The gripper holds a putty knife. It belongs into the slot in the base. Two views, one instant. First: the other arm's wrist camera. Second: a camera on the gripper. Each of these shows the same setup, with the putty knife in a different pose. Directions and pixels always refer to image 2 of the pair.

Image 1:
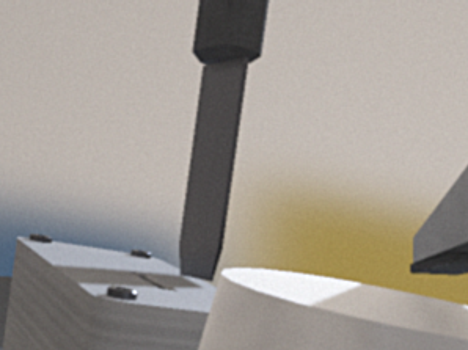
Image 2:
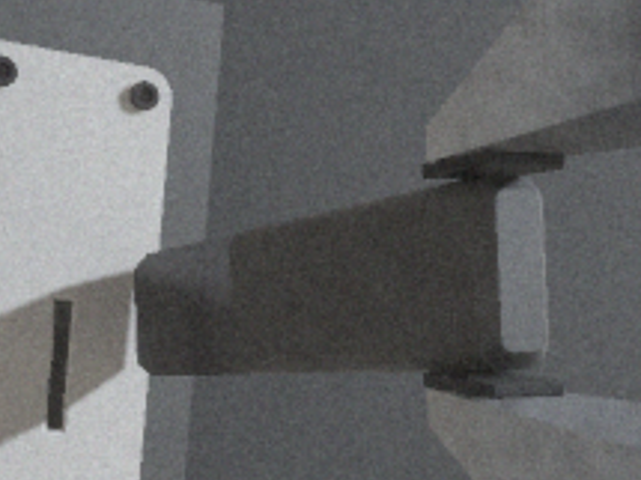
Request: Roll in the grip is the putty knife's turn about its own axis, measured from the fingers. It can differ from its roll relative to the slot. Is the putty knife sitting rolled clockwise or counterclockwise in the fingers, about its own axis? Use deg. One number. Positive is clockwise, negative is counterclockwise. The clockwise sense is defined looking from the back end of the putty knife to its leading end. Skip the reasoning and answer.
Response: 0

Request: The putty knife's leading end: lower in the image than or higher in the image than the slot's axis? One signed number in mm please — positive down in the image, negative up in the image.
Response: -11.2

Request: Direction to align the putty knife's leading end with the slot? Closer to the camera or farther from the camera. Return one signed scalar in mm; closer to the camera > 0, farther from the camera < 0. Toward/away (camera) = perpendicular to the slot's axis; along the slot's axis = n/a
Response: 12.0

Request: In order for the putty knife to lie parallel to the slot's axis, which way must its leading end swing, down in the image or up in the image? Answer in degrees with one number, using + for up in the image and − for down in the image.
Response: 5
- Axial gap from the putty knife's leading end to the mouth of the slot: 0.9 mm

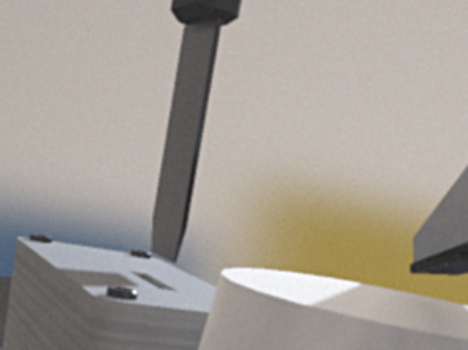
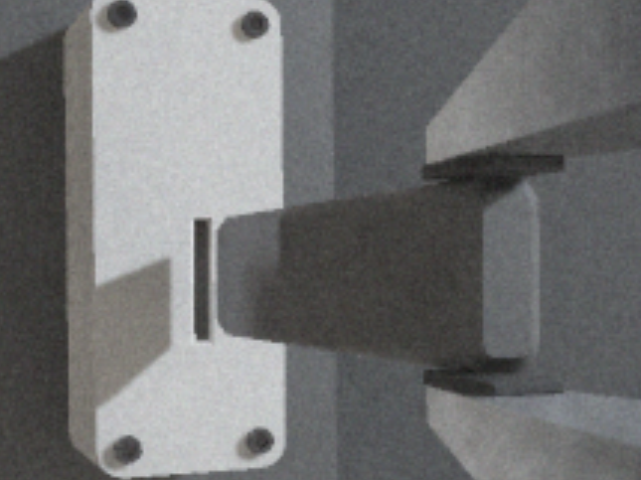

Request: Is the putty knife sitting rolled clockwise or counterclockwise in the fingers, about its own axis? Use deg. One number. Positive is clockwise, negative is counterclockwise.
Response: 0

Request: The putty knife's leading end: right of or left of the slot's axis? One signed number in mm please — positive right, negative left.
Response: 1.8

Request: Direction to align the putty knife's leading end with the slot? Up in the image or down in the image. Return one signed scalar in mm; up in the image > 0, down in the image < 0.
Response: -0.9

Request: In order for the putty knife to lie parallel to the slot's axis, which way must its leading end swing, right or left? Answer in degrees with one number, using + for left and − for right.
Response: -1
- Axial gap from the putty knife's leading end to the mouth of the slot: 5.5 mm

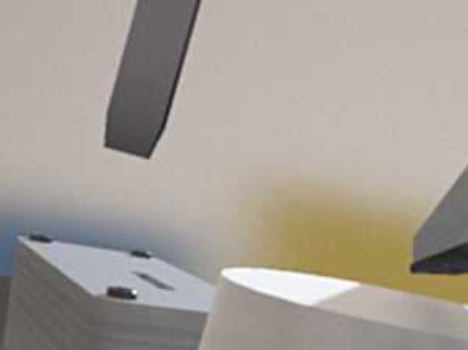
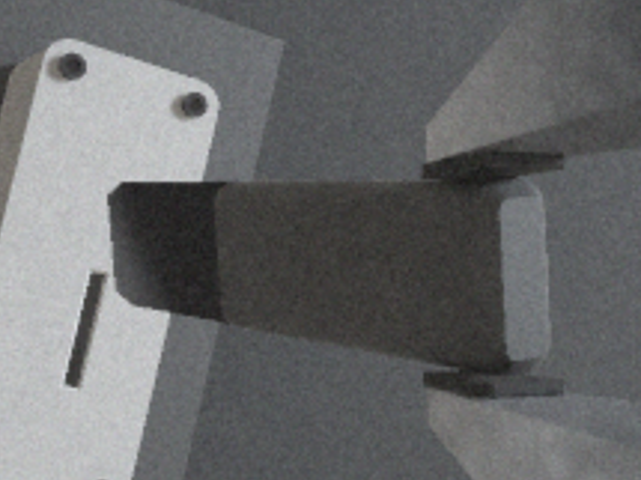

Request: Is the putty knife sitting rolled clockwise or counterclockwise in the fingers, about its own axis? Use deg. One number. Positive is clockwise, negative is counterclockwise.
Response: -6

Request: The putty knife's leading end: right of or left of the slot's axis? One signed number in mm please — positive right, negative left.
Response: -1.2

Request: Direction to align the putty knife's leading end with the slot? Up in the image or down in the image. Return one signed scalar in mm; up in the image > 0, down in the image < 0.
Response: -17.7

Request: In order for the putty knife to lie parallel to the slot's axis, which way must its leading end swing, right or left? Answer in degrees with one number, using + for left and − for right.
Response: -7
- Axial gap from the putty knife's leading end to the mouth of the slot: 26.6 mm

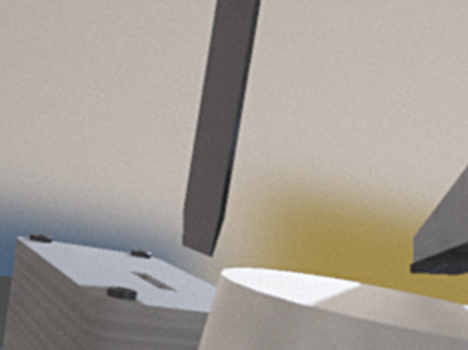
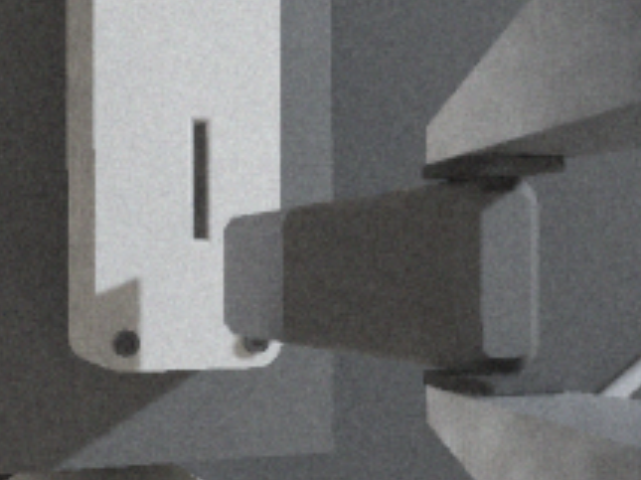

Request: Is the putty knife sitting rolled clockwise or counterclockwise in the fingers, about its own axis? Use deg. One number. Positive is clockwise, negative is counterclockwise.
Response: 0

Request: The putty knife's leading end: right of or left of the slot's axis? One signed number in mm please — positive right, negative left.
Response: 2.4

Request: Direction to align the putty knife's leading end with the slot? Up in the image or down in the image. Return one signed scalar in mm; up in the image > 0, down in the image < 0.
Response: 19.0

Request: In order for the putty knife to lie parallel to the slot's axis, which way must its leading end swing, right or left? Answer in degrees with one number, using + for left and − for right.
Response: 0
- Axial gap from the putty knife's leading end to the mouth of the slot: 9.7 mm

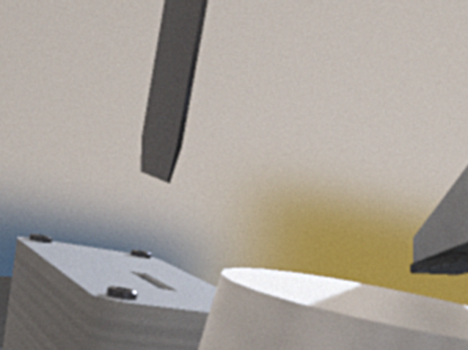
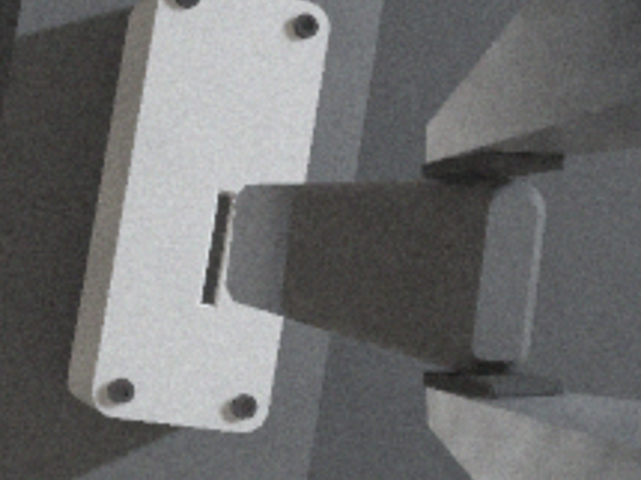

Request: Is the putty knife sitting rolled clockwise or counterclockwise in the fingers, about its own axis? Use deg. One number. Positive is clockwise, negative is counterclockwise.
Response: 6

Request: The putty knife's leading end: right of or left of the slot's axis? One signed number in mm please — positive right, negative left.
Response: -2.8

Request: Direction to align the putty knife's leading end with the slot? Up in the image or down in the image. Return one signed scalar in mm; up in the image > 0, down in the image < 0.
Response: -0.9

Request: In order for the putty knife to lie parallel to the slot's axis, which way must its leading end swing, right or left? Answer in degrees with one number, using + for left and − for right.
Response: 1
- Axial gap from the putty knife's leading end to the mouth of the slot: 22.7 mm

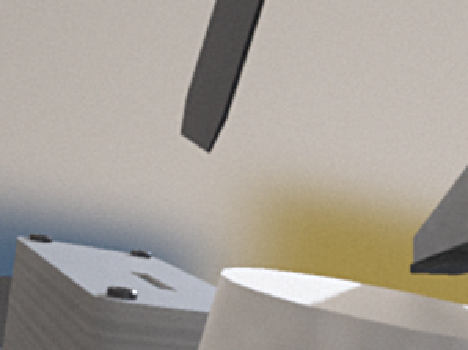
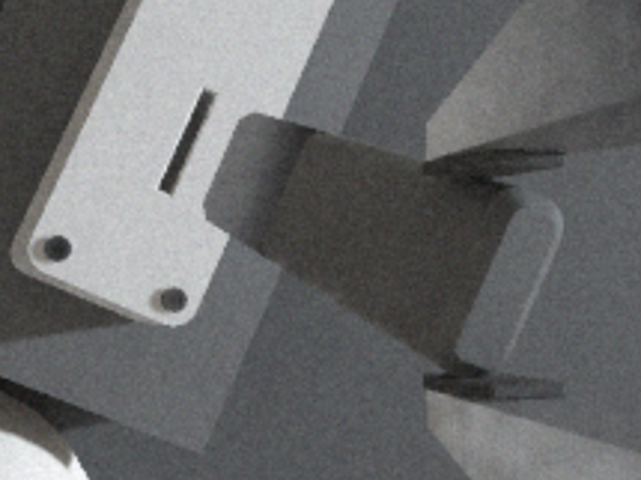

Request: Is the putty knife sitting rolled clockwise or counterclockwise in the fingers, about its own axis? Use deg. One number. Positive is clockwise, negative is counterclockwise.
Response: 21

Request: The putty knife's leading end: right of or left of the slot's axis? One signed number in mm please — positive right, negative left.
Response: -0.6

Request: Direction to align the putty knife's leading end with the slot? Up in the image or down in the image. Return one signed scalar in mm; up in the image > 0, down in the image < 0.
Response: 7.0

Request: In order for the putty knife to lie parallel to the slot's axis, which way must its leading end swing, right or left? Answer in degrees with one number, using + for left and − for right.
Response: -1
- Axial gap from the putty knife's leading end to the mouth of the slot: 31.5 mm
